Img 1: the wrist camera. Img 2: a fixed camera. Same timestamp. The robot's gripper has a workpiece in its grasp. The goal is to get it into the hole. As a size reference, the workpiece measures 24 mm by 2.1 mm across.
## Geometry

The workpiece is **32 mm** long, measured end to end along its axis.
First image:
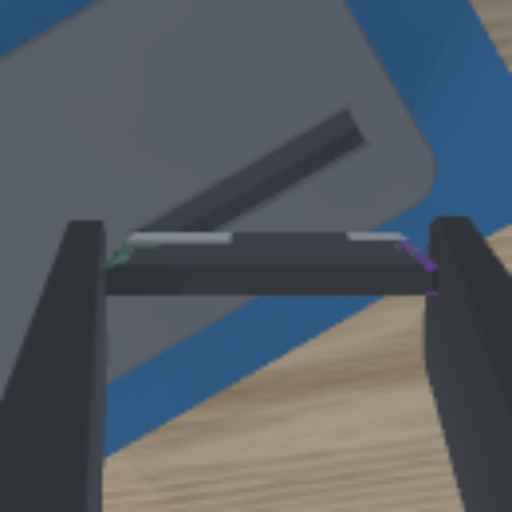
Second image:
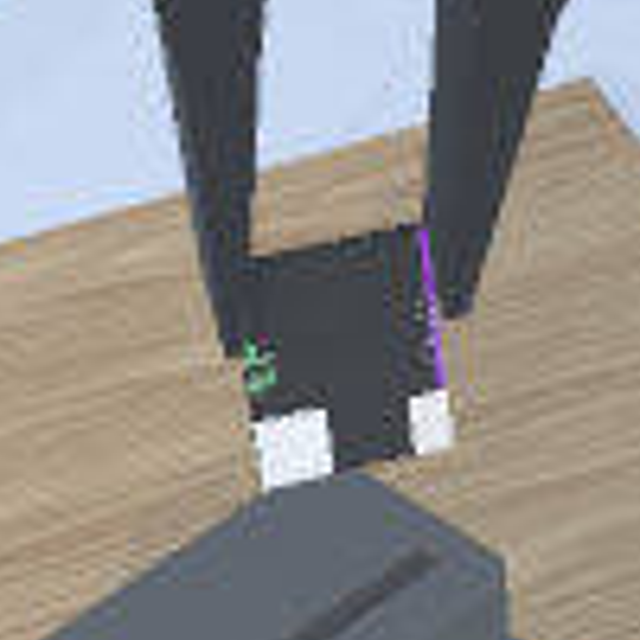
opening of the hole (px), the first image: (249, 188)
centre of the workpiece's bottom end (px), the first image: (266, 244)
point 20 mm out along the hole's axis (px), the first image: (256, 221)
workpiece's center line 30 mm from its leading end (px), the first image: (269, 278)
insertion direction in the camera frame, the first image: [-0.02, -0.10, 0.99]
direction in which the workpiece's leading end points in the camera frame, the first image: [0.02, 0.00, 1.00]
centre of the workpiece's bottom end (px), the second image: (357, 464)
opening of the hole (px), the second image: (358, 600)
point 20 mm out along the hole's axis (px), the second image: (349, 480)
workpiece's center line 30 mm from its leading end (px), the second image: (328, 258)
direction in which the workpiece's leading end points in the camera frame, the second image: [0.09, 0.82, 0.56]
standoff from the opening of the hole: 23.6 mm
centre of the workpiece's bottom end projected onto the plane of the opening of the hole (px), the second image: (367, 606)
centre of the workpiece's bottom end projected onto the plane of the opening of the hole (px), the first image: (257, 202)
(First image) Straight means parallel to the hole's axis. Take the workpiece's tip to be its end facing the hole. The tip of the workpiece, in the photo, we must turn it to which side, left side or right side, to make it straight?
left
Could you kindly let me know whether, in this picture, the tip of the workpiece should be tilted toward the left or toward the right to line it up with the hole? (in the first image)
The tip should be tilted toward the left.
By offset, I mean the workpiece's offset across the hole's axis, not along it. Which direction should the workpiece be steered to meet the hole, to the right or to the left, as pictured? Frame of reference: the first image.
It should be steered to the left.
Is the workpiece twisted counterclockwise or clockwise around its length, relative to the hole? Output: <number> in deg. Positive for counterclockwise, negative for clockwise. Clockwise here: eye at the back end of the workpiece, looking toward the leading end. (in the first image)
-30
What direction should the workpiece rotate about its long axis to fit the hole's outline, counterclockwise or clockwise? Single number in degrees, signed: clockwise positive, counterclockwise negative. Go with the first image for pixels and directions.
-30
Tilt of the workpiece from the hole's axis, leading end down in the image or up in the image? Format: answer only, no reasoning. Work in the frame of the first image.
down
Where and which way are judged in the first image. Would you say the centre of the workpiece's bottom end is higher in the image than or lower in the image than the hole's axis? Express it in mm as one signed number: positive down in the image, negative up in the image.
1.5
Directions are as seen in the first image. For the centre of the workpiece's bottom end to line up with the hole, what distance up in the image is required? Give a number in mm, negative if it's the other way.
1.5
